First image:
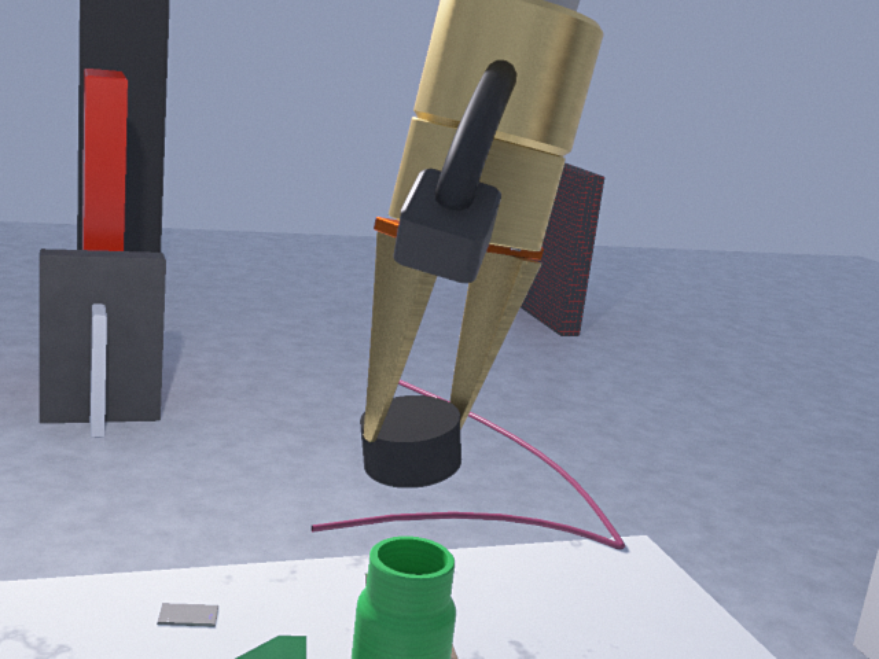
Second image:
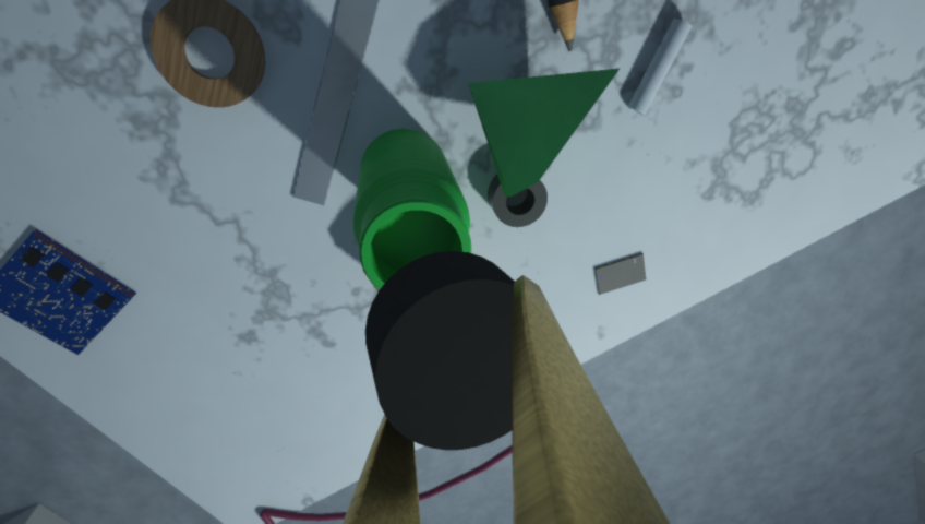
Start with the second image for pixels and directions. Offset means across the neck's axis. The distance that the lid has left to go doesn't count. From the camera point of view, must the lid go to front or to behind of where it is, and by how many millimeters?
To front, 2.5 mm
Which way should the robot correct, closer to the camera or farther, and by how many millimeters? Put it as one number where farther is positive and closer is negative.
-2.5 mm
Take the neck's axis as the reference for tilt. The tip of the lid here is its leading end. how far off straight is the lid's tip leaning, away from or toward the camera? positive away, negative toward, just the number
+7°
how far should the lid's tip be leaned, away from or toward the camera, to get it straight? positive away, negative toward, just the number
-7°
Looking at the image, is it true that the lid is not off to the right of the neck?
No
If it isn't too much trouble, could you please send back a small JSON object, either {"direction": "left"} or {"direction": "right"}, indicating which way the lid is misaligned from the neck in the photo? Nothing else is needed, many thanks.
{"direction": "right"}
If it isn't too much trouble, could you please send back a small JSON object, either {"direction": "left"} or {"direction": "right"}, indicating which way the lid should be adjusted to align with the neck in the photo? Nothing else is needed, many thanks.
{"direction": "left"}
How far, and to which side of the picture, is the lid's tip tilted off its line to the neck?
9° to the left
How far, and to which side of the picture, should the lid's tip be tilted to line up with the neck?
9° to the right
